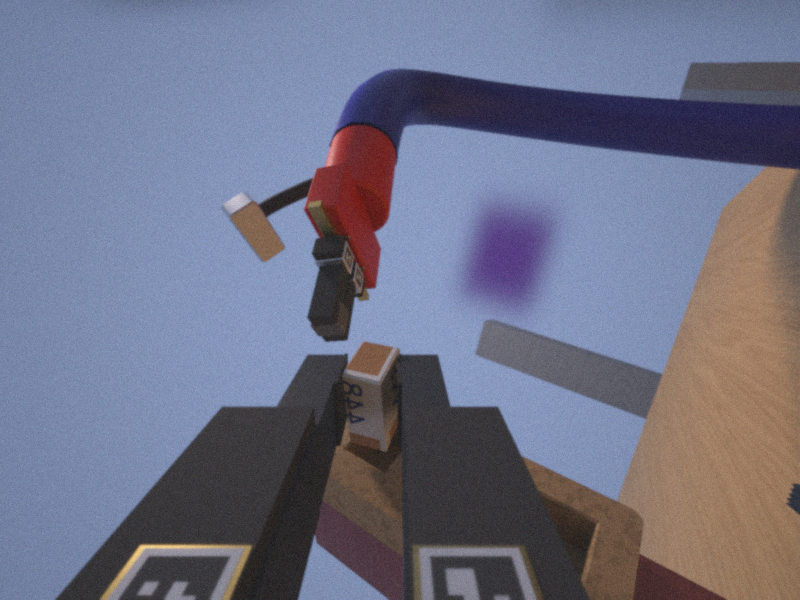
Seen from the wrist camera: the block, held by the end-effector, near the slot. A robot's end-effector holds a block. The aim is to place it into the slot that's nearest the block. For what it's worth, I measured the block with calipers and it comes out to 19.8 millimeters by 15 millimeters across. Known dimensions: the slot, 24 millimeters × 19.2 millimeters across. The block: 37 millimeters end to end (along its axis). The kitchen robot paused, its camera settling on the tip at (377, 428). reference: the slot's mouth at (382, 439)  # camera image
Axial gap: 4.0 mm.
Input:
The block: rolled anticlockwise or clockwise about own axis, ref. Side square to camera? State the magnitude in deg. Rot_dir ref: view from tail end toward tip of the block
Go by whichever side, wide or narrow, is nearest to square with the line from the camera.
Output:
Clockwise, 26°
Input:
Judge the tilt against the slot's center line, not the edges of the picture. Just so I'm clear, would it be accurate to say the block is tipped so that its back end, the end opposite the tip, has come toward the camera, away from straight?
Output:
Yes
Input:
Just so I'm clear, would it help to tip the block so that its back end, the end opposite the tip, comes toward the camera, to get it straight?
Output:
No
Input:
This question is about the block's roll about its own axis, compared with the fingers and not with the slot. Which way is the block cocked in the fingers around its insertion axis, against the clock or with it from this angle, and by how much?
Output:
With the clock, 19°
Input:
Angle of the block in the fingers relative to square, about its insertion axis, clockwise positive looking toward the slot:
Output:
+19°
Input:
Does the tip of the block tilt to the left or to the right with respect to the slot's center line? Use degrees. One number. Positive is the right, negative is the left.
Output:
2
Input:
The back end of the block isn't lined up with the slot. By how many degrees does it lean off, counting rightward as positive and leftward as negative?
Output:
-2°
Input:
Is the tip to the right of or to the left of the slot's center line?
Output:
Left
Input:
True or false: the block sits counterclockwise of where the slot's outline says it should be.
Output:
True.
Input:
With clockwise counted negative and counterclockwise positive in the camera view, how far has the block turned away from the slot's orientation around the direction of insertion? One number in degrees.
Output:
+15°
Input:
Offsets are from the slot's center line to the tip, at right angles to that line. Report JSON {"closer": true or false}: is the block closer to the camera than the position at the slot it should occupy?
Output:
{"closer": false}
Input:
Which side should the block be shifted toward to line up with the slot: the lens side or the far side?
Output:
the lens side
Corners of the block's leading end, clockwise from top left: (371, 408), (400, 415), (385, 451), (353, 442)
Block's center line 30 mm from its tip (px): (372, 374)
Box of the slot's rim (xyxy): [345, 411, 417, 471]
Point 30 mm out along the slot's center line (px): (380, 383)
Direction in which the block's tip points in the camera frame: [0.03, 0.84, 0.54]
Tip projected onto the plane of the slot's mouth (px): (377, 435)
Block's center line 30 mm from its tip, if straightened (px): (375, 372)
